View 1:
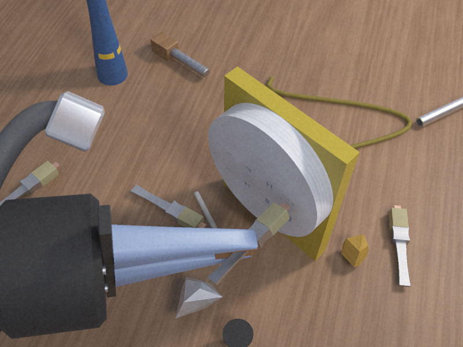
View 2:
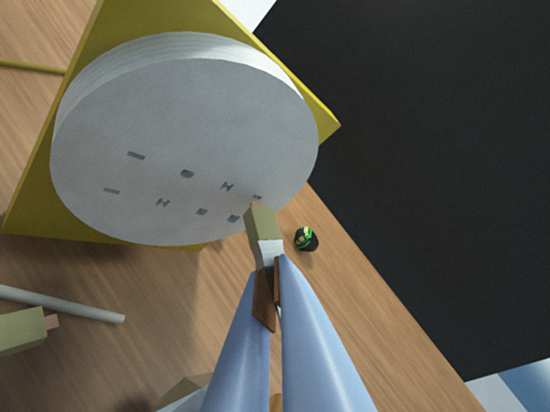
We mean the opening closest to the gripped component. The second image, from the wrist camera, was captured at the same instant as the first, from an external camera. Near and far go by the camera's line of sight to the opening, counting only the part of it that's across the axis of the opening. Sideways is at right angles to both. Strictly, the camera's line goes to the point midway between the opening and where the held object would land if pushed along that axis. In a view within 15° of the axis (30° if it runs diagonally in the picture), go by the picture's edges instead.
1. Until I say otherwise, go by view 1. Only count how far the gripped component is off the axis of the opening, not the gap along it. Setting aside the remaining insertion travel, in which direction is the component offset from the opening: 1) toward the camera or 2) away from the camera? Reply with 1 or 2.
2

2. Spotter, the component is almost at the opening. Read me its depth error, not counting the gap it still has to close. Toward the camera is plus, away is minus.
-1.4 mm
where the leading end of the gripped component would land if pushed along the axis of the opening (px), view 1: [289, 202]
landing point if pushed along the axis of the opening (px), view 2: [253, 198]
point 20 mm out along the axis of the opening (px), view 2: [271, 233]
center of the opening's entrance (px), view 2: [256, 197]

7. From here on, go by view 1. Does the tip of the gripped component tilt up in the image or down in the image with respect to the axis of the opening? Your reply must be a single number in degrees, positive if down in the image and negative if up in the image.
-3

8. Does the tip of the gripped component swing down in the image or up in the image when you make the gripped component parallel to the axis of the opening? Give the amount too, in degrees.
down, 3°
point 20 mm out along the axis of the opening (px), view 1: [268, 222]
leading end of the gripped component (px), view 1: [286, 205]
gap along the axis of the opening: 2.6 mm

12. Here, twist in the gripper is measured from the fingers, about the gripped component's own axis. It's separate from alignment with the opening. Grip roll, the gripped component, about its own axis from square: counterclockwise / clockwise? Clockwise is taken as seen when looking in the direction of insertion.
counterclockwise
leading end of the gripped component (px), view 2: [255, 202]
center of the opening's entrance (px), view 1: [290, 202]
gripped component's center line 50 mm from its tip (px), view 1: [230, 262]
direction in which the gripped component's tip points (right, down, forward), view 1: [0.69, -0.65, 0.33]
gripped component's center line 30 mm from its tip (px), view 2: [272, 265]

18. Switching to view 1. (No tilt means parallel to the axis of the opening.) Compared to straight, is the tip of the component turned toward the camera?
Yes

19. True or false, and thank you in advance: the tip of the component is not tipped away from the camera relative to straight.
True

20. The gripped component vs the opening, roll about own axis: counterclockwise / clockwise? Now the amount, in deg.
Hard to tell from this view: somewhere between 2° clockwise and 27° counterclockwise. I'd look again from closer, or from another side.
